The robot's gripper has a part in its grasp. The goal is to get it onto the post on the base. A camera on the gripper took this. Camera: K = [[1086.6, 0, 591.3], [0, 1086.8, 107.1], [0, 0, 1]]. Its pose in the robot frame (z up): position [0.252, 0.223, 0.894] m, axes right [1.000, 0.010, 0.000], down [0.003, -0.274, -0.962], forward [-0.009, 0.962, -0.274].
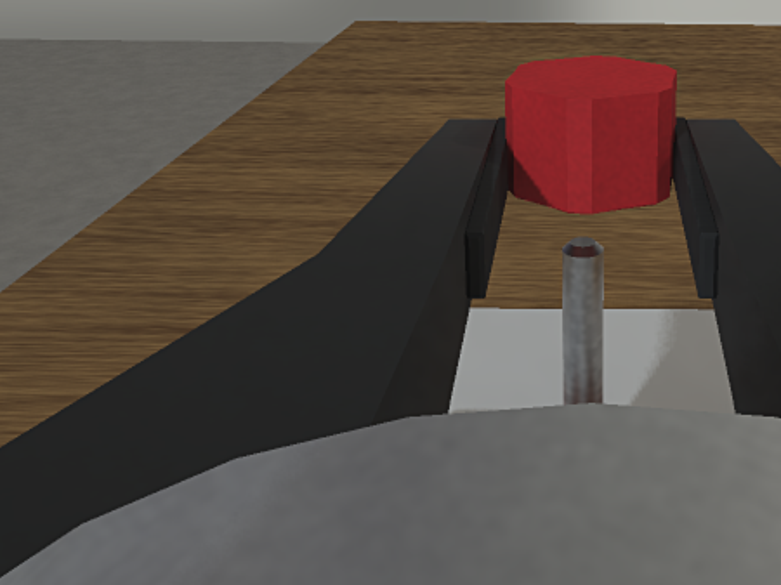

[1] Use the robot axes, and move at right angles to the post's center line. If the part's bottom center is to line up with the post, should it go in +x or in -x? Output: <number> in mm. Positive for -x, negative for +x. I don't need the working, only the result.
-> 1.2
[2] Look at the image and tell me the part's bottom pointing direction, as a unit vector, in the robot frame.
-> [0.00, 0.00, -1.00]
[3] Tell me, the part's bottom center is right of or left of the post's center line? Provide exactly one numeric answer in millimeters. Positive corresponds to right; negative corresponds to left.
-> 1.2
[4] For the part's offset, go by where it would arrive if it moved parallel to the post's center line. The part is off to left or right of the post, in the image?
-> Right
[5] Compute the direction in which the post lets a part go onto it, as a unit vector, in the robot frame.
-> [0.00, 0.00, -1.00]
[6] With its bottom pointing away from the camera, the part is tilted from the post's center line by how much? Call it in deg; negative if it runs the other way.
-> 0
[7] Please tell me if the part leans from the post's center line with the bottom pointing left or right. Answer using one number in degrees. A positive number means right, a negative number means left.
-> 0
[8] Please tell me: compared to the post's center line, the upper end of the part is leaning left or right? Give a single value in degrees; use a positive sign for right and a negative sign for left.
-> 0
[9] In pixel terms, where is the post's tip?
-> x=582, y=241
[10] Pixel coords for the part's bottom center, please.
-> x=592, y=183
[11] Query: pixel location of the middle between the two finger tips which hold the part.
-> x=591, y=141
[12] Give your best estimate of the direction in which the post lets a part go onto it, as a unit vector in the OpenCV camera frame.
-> [0.00, 0.96, 0.27]
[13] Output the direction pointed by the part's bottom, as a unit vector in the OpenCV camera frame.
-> [0.00, 0.96, 0.27]
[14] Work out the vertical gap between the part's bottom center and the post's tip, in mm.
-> 7.9 mm
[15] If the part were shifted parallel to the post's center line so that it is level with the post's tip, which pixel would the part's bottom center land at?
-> x=592, y=241
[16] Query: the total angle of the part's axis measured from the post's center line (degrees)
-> 0°
